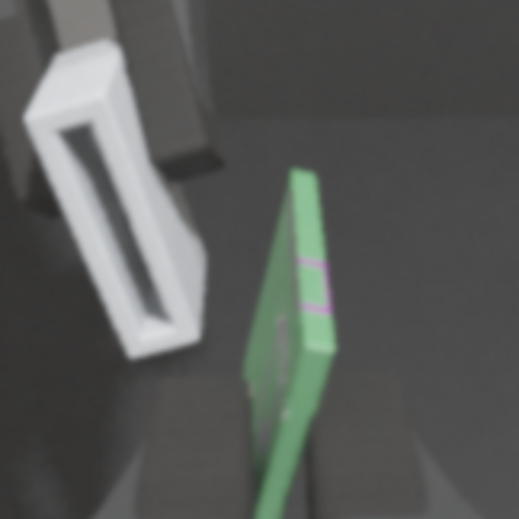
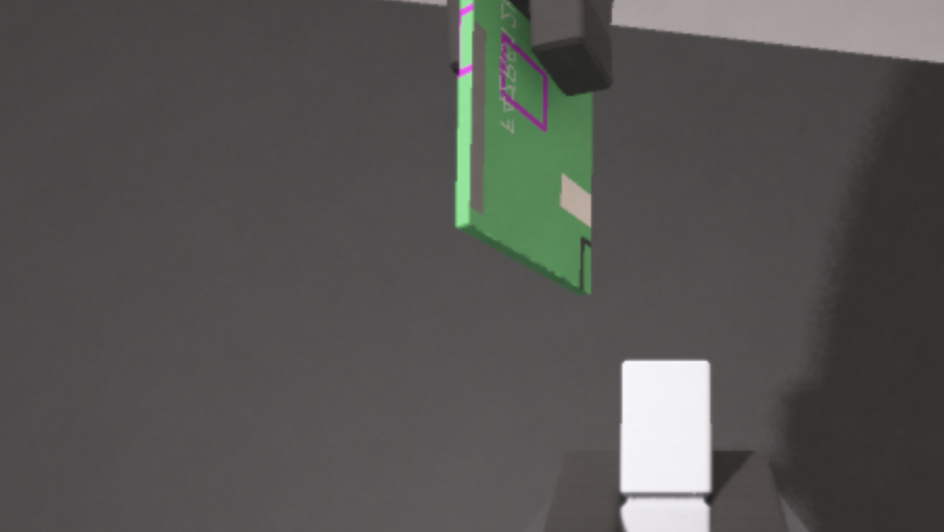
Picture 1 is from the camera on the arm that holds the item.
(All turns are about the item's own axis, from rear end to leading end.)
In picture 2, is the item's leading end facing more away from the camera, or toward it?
toward
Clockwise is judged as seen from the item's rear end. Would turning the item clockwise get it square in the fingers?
no
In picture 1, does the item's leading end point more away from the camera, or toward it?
away
